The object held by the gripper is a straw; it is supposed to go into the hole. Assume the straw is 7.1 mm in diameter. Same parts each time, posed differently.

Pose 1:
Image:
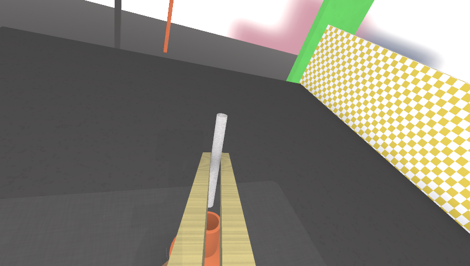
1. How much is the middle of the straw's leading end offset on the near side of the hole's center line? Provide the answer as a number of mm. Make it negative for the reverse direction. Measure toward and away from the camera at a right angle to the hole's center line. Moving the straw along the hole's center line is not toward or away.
-8.0

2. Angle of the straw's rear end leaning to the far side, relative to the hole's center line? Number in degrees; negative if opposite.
3

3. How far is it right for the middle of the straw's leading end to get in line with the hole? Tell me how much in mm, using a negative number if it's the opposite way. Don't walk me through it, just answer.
2.0

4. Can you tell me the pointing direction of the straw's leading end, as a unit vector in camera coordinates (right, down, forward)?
[-0.16, 0.90, 0.41]

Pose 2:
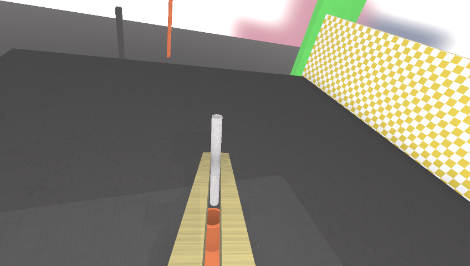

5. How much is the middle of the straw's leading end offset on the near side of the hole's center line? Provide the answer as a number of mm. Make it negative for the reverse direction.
-2.9

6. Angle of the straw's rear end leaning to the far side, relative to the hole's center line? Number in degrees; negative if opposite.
0

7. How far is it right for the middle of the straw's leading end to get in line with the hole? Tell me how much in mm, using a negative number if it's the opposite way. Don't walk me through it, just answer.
-1.1

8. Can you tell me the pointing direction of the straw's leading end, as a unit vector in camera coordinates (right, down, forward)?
[-0.07, 0.88, 0.48]

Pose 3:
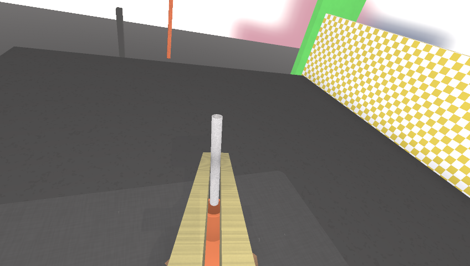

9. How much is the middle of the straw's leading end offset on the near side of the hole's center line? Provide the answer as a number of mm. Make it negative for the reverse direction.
2.2

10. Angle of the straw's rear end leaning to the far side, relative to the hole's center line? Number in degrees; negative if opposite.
0

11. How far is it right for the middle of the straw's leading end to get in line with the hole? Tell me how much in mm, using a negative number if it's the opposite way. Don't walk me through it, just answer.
-0.2

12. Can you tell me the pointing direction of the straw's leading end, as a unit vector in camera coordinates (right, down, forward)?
[-0.07, 0.88, 0.47]

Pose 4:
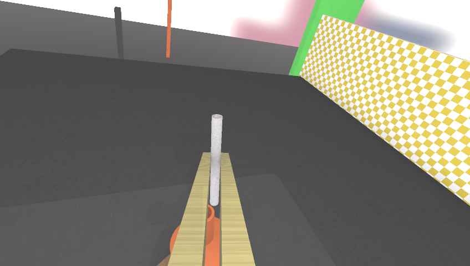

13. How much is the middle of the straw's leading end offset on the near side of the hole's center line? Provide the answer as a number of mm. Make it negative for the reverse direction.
3.6

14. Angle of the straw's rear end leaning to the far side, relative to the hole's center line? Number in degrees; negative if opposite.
0

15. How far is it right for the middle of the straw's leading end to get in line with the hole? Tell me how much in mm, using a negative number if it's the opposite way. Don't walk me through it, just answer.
-9.8

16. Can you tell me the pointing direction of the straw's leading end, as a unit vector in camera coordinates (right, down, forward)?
[-0.07, 0.88, 0.47]

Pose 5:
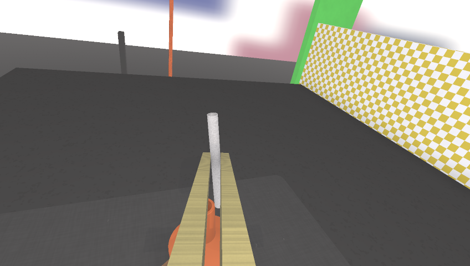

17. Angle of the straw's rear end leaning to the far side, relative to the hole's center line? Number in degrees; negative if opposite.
0

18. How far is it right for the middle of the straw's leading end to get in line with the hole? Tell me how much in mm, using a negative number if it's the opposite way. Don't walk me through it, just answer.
-13.9

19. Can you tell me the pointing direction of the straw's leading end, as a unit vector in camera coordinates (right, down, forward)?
[0.03, 0.91, 0.41]

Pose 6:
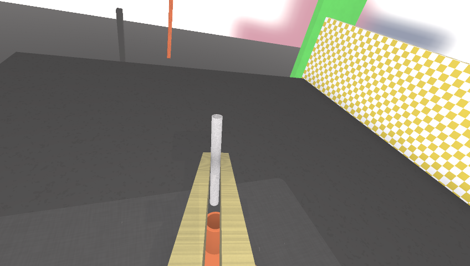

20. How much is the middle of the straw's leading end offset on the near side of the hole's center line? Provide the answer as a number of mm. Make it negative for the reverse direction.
-0.2

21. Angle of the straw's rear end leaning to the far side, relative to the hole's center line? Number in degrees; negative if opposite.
0

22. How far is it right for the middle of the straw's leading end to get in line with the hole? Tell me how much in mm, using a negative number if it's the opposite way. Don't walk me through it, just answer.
1.7

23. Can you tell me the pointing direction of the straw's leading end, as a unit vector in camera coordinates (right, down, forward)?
[-0.07, 0.88, 0.47]

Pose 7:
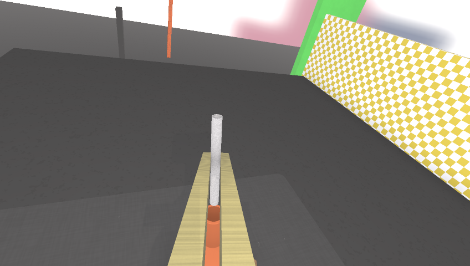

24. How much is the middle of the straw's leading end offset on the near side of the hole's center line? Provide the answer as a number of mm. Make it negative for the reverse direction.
0.0

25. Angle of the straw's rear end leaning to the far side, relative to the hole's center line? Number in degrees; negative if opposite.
0

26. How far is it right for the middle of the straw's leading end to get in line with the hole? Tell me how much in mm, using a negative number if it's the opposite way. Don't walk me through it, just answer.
0.0

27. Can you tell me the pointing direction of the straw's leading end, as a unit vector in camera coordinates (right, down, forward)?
[-0.07, 0.88, 0.47]

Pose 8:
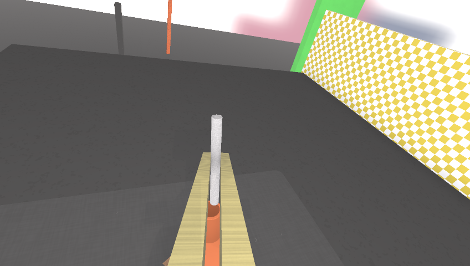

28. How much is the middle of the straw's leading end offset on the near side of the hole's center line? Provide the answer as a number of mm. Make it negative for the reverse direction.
2.3

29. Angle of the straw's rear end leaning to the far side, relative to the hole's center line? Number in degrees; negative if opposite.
0

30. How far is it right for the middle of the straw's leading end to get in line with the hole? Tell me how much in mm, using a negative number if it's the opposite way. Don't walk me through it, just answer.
-3.2

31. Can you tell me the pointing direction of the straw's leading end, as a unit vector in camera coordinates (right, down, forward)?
[-0.07, 0.87, 0.49]
